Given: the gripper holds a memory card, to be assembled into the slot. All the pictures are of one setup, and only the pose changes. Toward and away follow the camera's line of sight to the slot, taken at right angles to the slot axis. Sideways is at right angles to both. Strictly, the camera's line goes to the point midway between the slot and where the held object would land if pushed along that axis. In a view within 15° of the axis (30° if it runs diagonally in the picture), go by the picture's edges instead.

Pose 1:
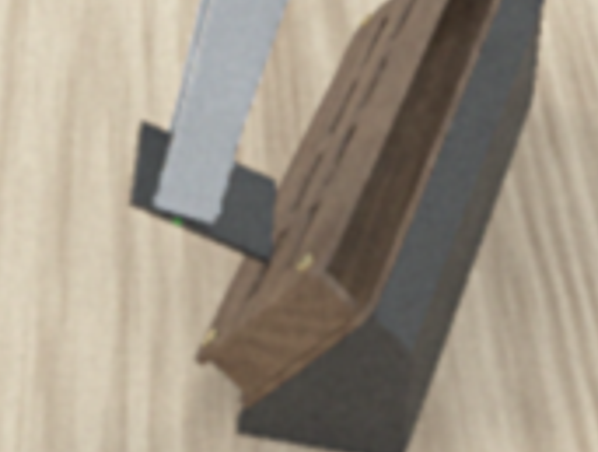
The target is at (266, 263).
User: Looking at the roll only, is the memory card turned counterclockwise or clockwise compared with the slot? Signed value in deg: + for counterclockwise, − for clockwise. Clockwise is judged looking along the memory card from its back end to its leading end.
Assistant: -1
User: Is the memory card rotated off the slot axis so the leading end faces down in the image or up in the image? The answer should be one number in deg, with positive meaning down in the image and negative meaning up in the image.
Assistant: -19
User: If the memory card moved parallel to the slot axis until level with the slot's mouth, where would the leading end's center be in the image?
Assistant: (287, 236)

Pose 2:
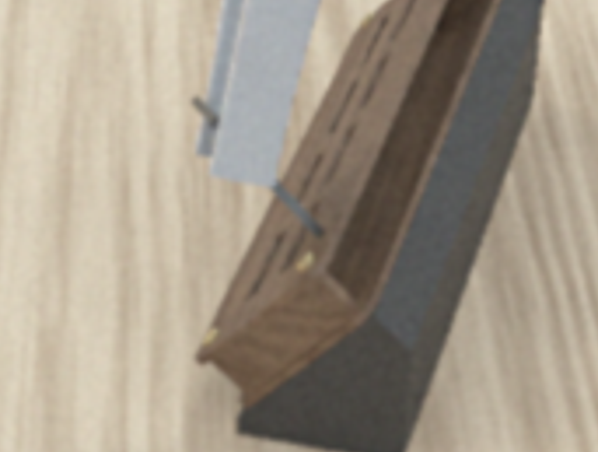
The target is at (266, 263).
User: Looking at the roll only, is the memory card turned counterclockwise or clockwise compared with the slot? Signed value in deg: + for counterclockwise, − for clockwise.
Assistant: +32
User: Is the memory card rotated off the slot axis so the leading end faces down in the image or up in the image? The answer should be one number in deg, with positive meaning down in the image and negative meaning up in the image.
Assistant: +2
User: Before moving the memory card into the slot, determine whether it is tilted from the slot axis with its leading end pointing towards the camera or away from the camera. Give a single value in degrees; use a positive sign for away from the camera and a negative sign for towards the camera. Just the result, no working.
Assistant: +6
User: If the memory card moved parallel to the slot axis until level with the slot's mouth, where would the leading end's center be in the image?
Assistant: (313, 225)

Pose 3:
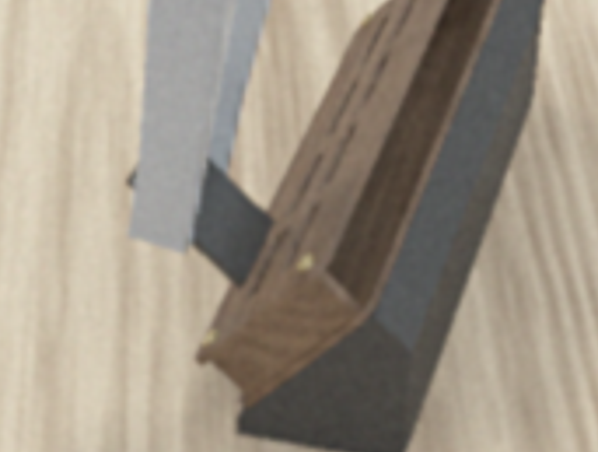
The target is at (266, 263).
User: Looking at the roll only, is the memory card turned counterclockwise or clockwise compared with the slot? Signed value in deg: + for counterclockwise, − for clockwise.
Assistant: 0
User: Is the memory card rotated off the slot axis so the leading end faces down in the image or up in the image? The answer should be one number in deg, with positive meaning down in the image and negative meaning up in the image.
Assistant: 0
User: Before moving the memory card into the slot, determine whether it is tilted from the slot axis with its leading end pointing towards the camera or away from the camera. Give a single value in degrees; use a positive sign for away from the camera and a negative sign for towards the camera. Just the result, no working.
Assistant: 0
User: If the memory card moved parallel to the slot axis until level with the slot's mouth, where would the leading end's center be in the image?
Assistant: (266, 263)

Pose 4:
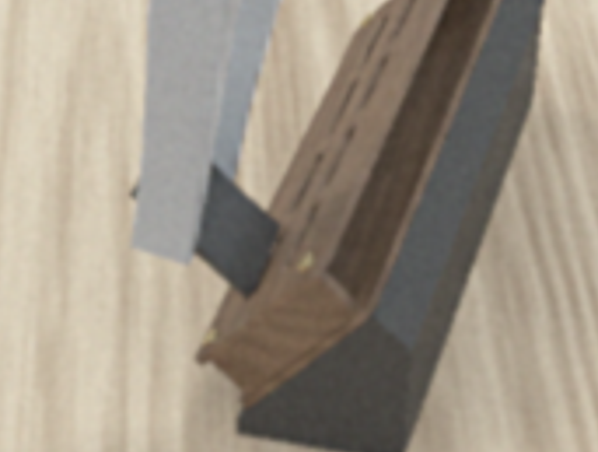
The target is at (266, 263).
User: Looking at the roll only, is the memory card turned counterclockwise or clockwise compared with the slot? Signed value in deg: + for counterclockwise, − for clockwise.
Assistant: -2
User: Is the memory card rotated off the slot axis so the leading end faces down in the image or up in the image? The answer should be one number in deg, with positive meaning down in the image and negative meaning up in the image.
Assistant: -1
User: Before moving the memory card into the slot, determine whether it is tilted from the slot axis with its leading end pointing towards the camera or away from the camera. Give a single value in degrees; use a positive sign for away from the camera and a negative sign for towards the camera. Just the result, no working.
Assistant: +2
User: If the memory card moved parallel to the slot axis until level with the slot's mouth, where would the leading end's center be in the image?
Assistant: (269, 266)

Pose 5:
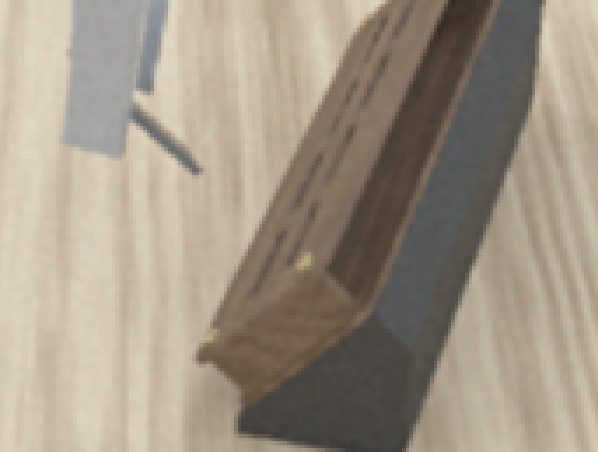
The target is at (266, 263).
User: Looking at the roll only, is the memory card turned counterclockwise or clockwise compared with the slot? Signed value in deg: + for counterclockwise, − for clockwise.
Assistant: +31
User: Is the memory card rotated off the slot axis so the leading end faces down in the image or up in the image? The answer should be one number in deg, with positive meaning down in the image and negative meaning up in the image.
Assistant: -2
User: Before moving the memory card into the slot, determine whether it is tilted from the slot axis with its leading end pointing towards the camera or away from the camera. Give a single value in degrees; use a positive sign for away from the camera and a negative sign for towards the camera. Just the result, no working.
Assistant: +3
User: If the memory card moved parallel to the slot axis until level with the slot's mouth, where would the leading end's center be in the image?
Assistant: (281, 248)

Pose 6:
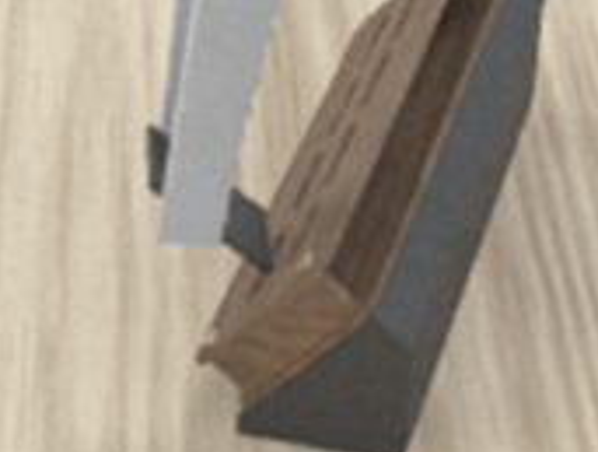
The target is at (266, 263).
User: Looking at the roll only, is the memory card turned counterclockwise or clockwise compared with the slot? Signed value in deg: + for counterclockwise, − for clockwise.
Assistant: +15
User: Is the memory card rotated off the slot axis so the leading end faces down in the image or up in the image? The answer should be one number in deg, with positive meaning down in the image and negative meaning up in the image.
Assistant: -6
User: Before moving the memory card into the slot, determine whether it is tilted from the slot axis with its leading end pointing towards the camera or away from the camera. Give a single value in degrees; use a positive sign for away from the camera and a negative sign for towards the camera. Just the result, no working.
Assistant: +11
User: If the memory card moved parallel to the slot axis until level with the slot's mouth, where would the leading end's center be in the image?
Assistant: (279, 253)

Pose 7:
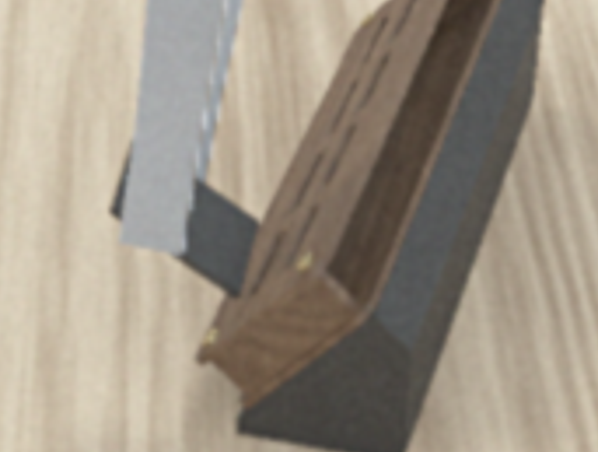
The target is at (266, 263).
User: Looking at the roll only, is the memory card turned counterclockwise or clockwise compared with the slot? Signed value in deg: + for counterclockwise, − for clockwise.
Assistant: 0
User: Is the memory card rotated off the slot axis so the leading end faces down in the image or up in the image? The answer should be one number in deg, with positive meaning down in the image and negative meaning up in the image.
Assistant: -8
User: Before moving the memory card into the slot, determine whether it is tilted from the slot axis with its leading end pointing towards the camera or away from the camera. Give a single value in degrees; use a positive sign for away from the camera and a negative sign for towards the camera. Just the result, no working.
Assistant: +4
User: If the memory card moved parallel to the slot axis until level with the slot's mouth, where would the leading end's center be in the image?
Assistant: (262, 273)

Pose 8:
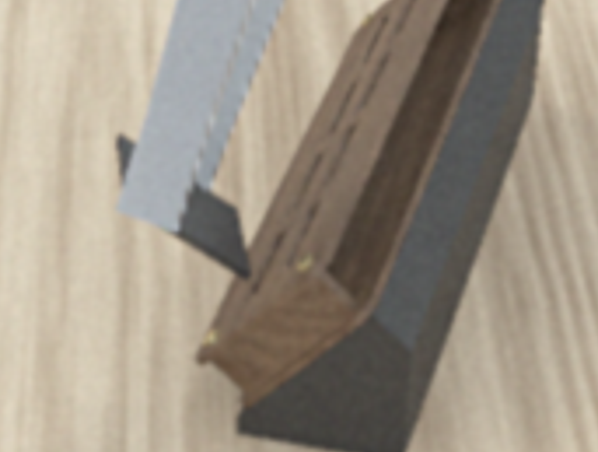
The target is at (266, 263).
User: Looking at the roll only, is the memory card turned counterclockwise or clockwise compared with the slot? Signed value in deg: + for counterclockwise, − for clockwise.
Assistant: +14
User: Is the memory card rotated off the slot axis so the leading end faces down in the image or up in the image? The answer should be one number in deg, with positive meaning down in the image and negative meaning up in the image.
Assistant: -10
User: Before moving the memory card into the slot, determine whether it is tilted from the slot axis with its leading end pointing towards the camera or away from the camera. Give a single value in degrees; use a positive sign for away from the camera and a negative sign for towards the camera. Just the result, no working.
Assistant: +15
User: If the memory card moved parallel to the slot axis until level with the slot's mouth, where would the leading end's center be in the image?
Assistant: (262, 263)
